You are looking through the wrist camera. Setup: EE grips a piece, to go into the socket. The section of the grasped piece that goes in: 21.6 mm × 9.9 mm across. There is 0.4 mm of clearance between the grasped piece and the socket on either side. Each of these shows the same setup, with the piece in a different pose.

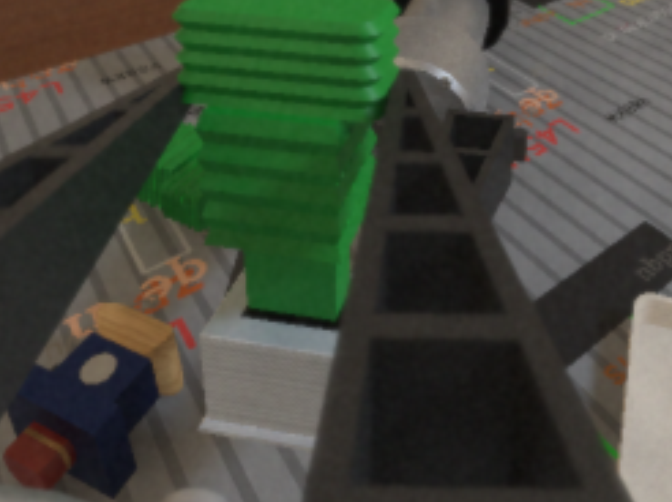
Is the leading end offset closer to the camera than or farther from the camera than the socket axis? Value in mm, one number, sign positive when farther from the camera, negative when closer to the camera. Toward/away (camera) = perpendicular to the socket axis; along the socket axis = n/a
0.1
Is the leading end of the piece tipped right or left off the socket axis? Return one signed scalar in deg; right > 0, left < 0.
0
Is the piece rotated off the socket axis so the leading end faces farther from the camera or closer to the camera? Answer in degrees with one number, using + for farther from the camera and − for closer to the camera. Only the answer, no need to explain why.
0
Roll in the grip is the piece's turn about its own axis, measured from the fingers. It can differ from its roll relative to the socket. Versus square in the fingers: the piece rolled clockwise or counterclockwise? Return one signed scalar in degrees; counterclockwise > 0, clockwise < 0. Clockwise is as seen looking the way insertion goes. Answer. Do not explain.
-10
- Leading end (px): (299,299)

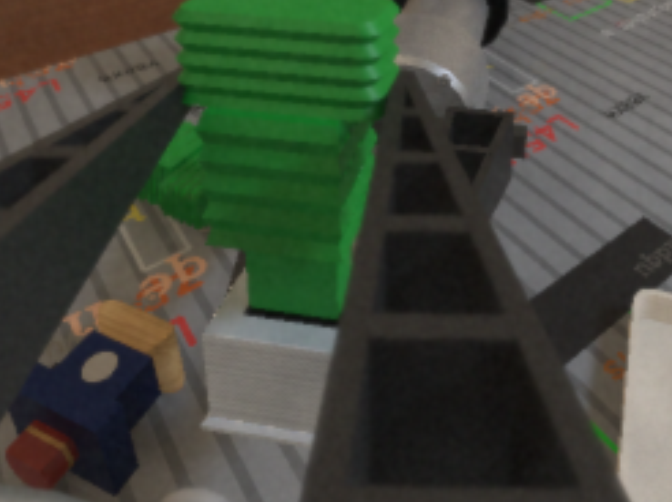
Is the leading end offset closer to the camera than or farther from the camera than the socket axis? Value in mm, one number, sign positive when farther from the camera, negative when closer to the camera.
0.0
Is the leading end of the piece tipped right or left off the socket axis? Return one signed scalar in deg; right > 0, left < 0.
0
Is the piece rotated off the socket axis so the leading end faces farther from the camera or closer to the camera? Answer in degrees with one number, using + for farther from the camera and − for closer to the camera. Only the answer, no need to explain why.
0
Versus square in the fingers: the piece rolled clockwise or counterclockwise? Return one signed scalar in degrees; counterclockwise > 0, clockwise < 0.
-10
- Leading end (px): (301,298)

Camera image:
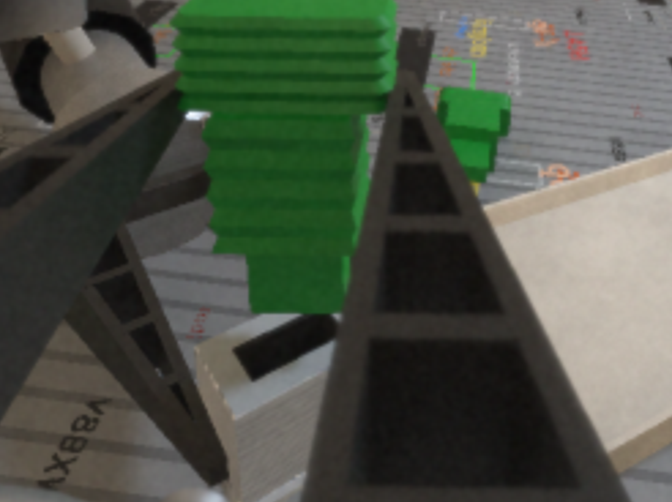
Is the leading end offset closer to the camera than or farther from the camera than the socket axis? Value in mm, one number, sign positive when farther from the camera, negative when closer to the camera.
1.5
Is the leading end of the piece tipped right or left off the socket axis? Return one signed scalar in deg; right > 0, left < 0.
-1
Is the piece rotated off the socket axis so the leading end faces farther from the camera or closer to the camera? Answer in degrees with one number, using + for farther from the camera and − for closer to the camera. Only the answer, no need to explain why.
2
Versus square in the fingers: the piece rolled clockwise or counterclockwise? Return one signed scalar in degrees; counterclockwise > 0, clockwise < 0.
0
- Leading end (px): (301,298)

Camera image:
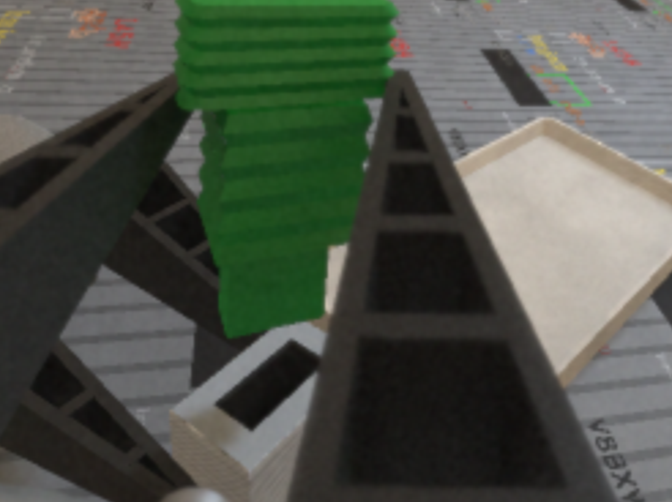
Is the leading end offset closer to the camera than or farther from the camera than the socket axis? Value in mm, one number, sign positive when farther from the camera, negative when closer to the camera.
-0.1
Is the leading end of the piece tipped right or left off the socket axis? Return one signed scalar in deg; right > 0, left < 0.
-5
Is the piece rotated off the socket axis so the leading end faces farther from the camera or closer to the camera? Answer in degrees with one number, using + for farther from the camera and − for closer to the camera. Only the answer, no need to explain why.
-5
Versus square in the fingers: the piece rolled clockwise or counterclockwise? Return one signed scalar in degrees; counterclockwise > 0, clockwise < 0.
27
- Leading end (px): (271,315)

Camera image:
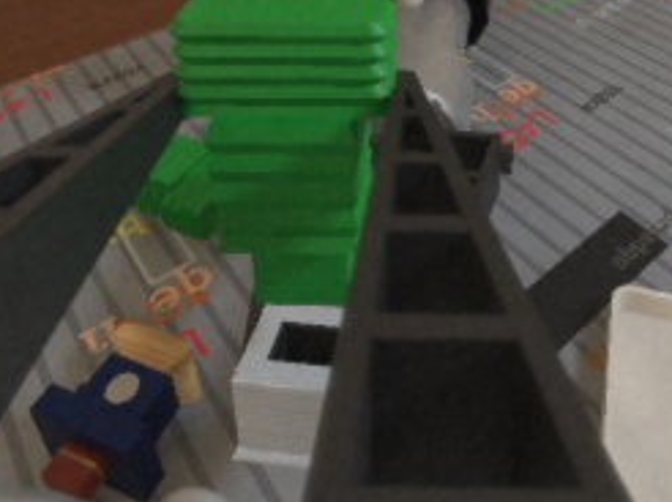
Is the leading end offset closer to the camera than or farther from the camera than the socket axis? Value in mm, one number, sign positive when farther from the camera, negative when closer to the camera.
-5.4
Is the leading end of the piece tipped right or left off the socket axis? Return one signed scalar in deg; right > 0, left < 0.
0
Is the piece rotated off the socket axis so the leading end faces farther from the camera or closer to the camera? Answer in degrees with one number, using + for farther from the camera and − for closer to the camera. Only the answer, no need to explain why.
-1
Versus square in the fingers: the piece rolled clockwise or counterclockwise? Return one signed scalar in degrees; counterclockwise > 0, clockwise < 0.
0
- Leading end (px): (306,289)

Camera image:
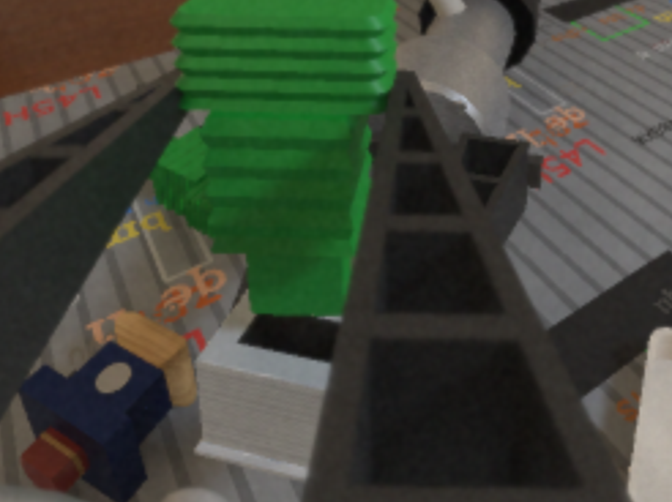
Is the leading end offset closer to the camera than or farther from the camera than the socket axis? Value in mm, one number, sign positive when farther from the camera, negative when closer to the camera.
0.1
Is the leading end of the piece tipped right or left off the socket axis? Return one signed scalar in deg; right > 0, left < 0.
0
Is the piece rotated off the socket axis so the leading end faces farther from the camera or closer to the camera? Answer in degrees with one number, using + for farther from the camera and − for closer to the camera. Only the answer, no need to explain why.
-1
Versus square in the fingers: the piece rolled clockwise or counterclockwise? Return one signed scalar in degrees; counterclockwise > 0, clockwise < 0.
-2
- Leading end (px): (302,300)

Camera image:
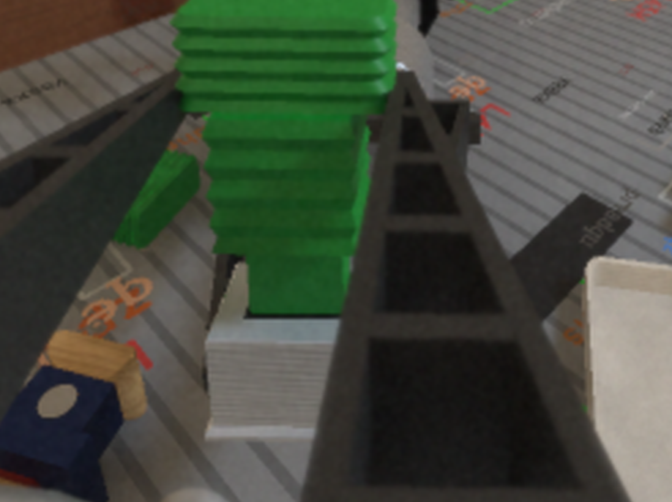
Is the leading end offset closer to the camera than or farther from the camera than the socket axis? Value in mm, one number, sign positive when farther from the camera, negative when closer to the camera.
0.0
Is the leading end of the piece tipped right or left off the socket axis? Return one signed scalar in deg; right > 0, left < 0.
0
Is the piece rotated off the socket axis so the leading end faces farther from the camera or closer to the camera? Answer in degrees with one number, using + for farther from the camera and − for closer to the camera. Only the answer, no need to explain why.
0
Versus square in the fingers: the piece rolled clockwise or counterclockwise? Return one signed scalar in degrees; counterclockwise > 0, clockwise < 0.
0
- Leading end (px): (301,298)

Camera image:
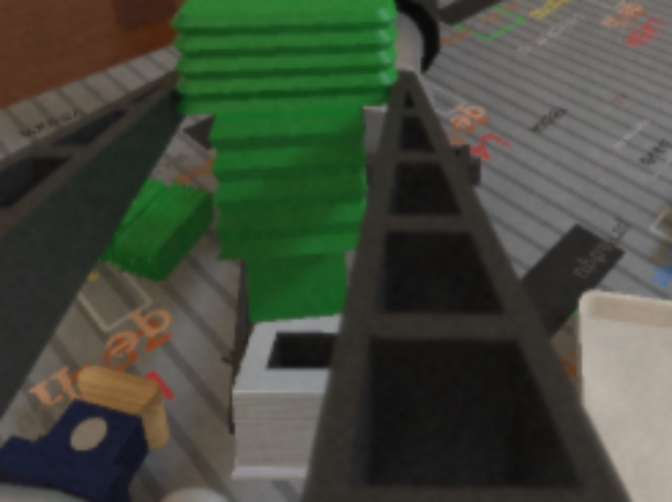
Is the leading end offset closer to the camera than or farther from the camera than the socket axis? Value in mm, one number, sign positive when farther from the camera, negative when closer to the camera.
-12.3
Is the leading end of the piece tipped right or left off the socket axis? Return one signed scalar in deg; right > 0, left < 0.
0
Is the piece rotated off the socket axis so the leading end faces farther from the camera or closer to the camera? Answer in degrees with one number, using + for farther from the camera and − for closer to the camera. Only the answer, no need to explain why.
-2
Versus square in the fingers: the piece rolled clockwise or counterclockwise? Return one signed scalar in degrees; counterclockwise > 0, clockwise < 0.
9
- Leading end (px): (300,304)
